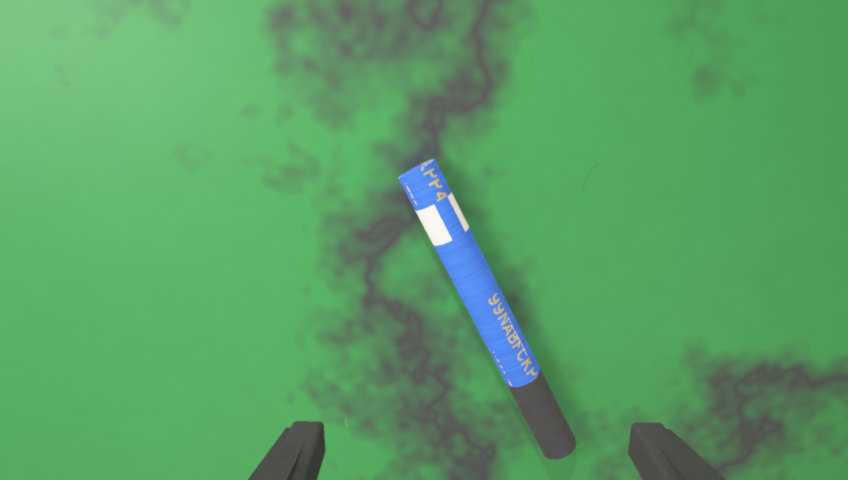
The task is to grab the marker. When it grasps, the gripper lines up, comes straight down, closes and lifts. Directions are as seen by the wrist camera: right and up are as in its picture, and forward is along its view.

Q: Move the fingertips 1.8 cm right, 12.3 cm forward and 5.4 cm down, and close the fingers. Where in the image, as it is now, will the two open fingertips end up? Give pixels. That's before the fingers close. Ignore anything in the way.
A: (415, 451) and (562, 452)

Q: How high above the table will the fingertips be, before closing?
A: 0.3 cm

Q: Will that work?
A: No.
